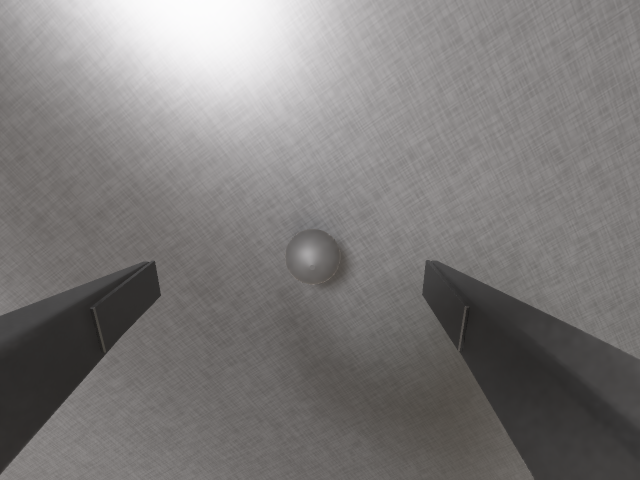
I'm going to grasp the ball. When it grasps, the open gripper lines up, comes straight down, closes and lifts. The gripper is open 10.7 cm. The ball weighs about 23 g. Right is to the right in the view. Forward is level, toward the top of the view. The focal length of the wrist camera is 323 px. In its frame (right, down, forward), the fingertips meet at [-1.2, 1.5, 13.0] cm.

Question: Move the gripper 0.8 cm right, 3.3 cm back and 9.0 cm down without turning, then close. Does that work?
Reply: No.

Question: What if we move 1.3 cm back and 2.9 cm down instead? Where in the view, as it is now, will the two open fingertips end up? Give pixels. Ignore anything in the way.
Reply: [189, 277] and [403, 276]

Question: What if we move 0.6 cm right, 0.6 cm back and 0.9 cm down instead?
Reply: [184, 281] and [429, 280]

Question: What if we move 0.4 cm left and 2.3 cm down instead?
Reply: [172, 257] and [399, 256]

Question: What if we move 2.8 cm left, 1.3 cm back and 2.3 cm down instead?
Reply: [127, 283] and [348, 282]

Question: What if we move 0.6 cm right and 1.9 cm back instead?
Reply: [179, 320] and [432, 319]

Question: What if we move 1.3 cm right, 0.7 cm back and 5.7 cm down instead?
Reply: [228, 246] and [413, 245]

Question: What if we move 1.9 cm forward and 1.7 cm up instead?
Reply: [125, 248] and [445, 247]

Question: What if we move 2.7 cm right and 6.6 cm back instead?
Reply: [238, 407] and [466, 406]
